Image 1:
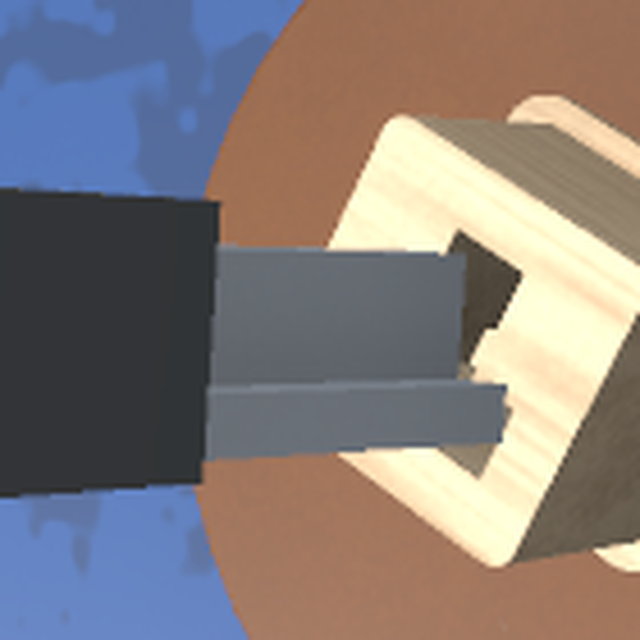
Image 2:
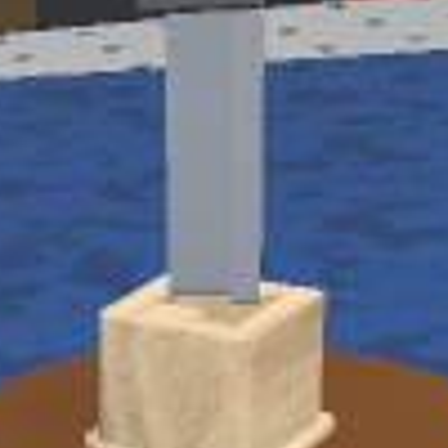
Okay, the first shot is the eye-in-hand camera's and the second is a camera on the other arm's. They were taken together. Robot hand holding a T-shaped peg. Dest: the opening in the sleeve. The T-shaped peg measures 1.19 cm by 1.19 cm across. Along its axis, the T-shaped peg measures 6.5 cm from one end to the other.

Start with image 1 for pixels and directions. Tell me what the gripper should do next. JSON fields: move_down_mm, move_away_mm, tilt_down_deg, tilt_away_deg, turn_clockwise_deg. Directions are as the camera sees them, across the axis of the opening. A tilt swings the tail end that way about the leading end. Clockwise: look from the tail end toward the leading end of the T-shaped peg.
{"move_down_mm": -0.2, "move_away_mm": 0.3, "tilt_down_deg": 1, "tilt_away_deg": -2, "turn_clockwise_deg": 26}
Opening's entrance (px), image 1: (447, 339)
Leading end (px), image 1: (436, 343)
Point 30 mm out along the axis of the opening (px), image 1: (164, 355)
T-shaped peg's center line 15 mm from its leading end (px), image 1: (296, 345)
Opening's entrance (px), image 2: (212, 303)
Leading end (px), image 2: (214, 290)
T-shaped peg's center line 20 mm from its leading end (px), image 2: (214, 145)
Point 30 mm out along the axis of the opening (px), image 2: (218, 81)
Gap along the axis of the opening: 1.7 mm
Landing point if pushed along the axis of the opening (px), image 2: (213, 302)
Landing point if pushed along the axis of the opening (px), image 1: (450, 342)
